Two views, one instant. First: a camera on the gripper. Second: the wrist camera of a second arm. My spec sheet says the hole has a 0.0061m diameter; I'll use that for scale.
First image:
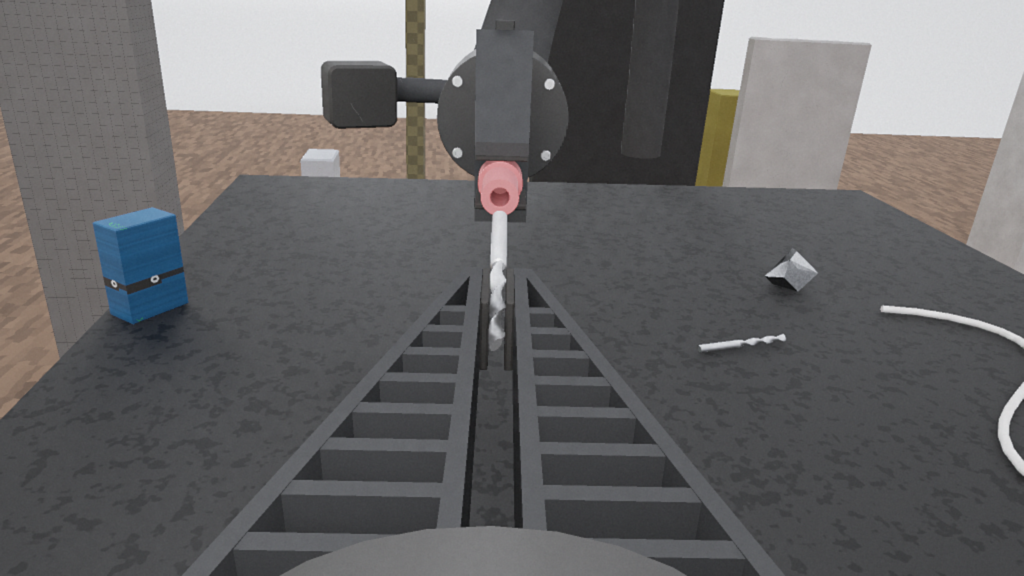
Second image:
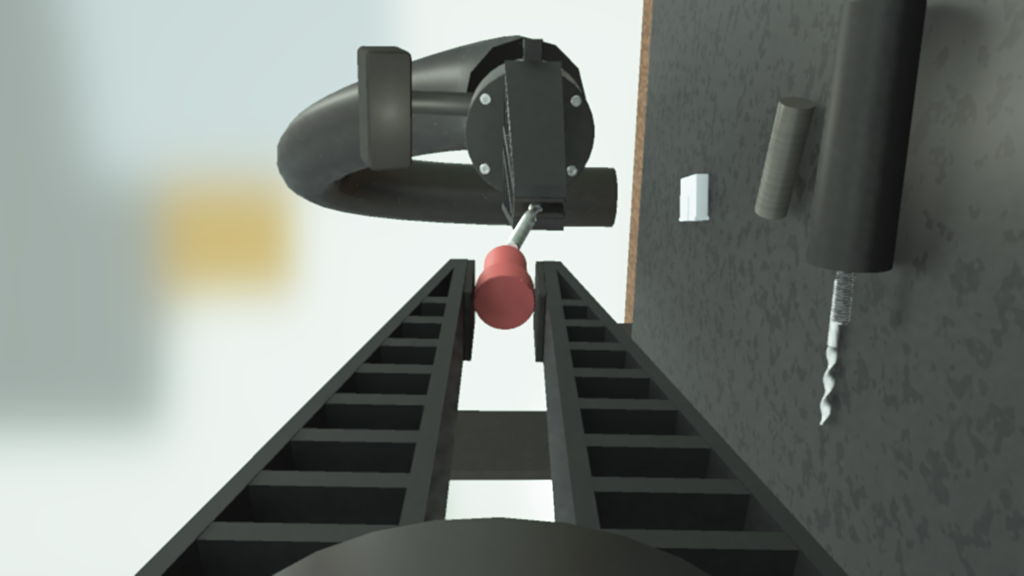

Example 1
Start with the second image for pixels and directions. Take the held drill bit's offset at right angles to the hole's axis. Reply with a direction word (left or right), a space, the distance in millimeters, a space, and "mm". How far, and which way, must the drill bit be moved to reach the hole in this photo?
left 1.8 mm
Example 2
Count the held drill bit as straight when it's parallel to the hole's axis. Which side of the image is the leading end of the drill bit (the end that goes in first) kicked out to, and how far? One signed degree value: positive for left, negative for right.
12.1°
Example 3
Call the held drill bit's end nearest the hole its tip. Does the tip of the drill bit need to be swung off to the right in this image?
Yes.
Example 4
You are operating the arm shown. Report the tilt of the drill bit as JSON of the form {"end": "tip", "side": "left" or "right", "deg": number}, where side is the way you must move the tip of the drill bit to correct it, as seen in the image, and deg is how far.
{"end": "tip", "side": "right", "deg": 12.1}
